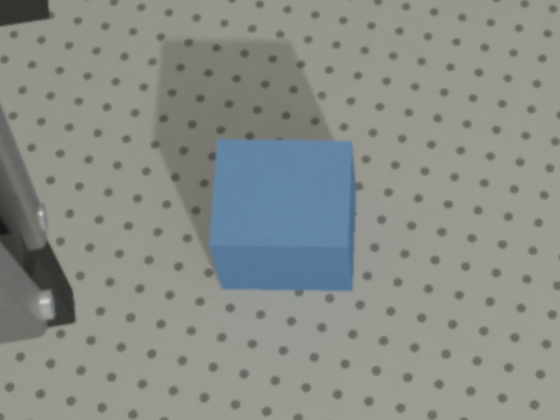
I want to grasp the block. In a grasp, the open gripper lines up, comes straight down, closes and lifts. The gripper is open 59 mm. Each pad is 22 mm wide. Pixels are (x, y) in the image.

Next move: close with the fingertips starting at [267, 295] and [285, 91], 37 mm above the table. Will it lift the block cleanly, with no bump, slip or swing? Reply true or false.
false
